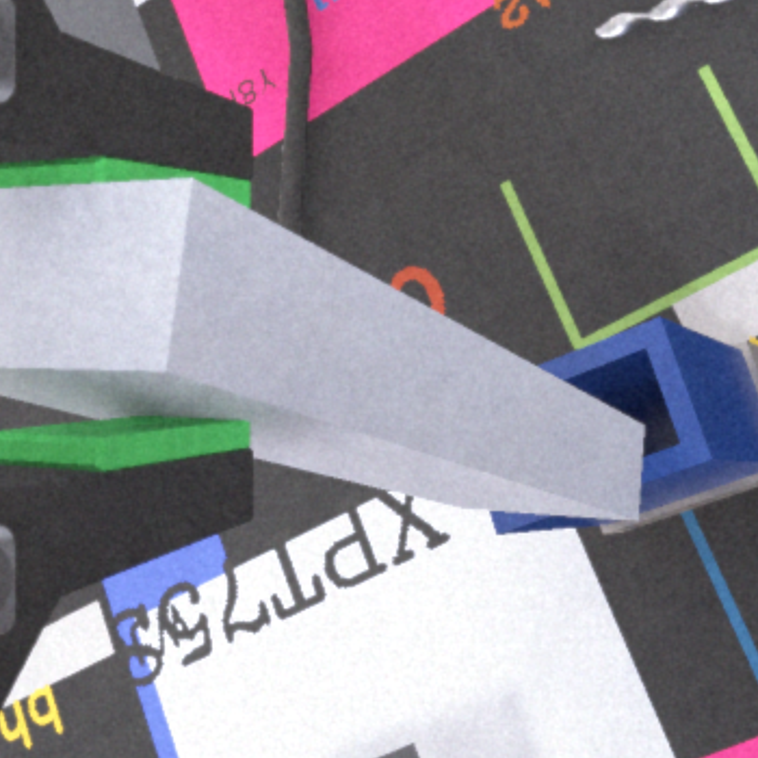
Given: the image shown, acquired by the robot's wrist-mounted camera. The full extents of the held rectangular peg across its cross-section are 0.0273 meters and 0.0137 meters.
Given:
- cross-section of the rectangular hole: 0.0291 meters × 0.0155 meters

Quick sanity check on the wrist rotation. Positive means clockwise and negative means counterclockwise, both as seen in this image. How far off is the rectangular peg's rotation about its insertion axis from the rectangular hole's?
22°
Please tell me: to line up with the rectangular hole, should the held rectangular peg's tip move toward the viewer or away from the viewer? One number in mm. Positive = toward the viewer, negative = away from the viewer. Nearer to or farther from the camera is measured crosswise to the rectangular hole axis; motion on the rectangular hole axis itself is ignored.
-0.4
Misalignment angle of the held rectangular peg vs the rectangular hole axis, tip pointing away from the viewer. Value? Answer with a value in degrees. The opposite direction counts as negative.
0
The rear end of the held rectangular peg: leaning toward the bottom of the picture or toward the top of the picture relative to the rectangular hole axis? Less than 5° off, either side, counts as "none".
Up
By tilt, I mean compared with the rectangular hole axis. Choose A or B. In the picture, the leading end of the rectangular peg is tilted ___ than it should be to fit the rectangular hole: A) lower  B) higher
A
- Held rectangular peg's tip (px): (551, 468)
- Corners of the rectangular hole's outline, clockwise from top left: (480, 413), (646, 347), (680, 443), (509, 505)
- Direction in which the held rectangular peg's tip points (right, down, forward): [0.43, 0.22, 0.87]
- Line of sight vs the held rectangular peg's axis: 21°
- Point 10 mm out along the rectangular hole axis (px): (554, 425)
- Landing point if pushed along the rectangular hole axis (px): (576, 468)
